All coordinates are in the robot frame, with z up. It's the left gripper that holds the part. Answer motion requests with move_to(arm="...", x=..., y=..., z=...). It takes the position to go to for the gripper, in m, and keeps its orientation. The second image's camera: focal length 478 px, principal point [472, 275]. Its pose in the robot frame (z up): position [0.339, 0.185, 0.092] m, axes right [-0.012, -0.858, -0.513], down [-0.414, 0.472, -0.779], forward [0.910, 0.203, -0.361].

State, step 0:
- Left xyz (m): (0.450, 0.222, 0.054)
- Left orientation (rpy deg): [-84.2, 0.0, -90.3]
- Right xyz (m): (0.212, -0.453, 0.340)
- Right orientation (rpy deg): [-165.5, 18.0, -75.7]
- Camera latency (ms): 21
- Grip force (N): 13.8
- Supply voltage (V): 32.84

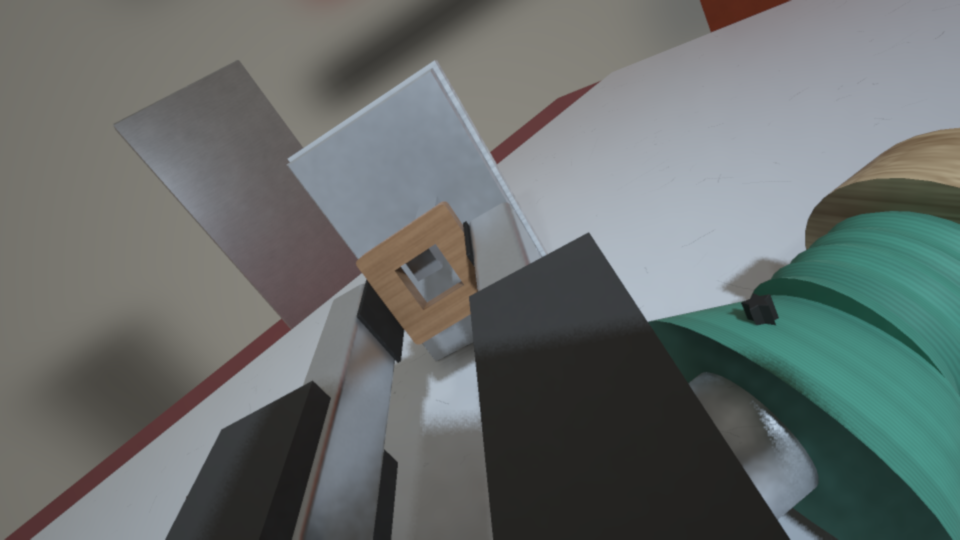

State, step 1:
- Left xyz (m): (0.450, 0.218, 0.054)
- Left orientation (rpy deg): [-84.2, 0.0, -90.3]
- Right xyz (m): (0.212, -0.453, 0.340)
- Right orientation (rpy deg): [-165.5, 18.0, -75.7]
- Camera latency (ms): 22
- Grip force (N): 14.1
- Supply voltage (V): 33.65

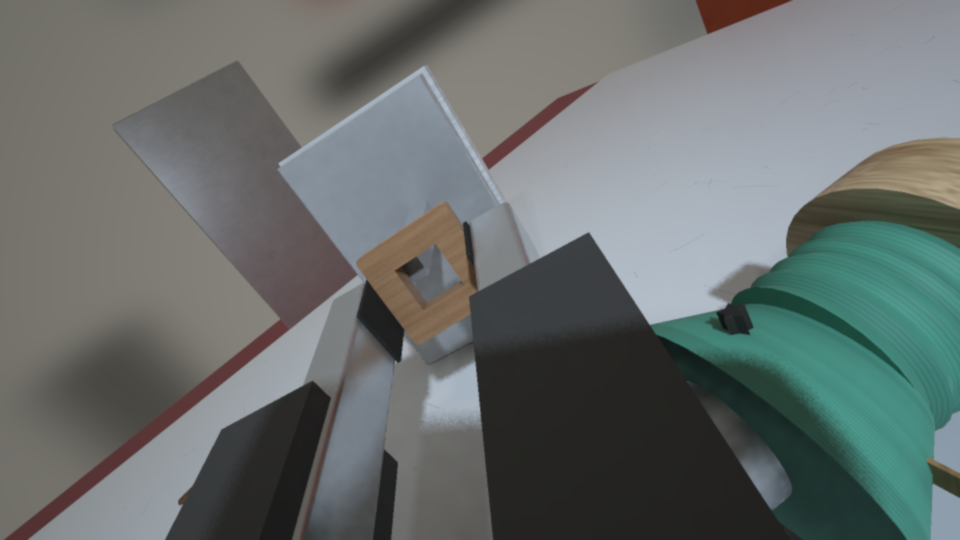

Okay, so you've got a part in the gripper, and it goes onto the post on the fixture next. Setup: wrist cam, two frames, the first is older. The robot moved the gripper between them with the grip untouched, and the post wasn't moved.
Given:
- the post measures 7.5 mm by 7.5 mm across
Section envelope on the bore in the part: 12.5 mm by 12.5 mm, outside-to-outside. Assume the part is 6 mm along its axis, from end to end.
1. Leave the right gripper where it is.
move_to(arm="right", x=0.212, y=-0.453, z=0.340)
